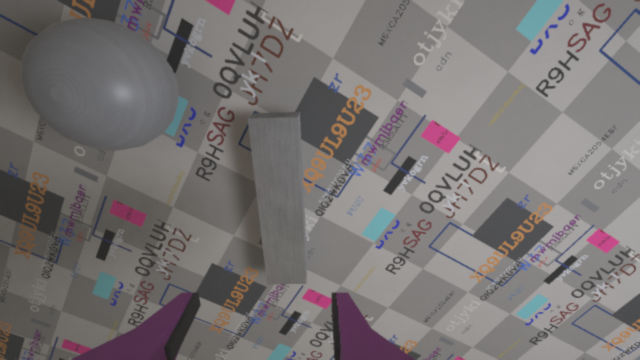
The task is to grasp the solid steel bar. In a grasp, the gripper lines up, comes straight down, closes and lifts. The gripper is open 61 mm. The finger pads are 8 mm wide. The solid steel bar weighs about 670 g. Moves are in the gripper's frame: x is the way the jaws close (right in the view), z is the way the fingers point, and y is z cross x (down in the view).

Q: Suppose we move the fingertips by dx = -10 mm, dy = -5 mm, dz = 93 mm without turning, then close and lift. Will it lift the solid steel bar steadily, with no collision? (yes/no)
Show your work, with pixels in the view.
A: Open fingertips: (233, 200) and (313, 200)
Their height above the table: 5 mm
Way in: clear.
The fingers overlap it by 16 mm from their tips.
Width at the pads: 30 mm
Once gripped, the pads press on it head-on.
Weight: about 670 g
Center of mass: (282, 204), 1 mm horizontally from the middle of where it's gripped
The pads can hold that.
Answer: yes

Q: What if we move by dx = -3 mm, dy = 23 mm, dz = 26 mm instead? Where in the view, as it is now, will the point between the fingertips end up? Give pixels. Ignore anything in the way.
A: (271, 295)

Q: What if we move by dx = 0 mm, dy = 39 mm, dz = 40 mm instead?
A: (280, 297)

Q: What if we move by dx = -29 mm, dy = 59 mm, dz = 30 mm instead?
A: (233, 333)
